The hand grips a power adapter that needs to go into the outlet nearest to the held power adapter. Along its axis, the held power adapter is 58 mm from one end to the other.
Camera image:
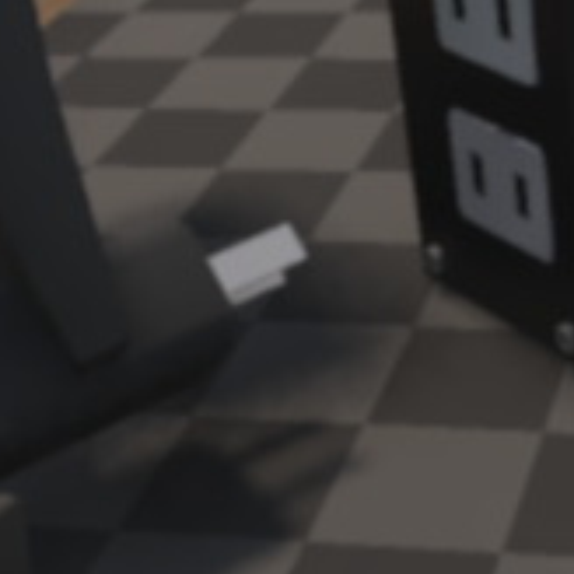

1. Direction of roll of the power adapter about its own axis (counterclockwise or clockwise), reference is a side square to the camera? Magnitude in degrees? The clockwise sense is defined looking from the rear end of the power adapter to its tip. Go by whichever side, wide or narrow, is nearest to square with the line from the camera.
10 degrees counterclockwise
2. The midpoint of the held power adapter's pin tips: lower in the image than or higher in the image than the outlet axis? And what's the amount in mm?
3.4 mm higher
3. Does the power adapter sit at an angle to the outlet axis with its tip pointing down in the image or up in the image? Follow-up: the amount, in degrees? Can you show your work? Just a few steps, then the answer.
Tip at (286, 253)
30 mm back along its center line: (119, 329)
If it were straight, that would be at (117, 323)
The difference has a component of 6.1 px down in the image
At about 6.51 px/mm, that's 6.1 / 6.51 = 0.9 mm
Its rear end leans asin(0.9 / 30) = 2° that way, so its tip points up in the image
So: 2 degrees up
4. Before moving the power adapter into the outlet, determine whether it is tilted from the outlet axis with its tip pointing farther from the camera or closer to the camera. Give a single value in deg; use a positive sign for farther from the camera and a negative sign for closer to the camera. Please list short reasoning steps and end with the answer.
If it were straight, the power adapter would be seen about 67° from end-on
It's seen about 68° from end-on
Its rear end leans 68 - 67 = 1° farther from the camera, so its tip points closer to the camera
So: -1
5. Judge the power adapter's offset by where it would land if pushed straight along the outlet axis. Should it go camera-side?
Yes.
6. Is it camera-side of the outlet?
No.
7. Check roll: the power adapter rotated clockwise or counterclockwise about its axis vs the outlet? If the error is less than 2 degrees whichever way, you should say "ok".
Counterclockwise
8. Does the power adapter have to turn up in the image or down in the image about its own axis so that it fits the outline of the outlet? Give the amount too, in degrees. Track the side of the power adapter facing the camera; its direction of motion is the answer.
41 degrees down
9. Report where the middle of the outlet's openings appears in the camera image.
(499, 185)
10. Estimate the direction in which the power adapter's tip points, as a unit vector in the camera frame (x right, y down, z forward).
[0.75, -0.37, 0.55]
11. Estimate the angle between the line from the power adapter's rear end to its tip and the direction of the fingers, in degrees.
89
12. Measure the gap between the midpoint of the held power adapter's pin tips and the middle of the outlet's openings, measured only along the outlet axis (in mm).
38.9
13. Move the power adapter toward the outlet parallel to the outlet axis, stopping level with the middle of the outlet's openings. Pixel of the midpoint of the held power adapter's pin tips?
(478, 173)
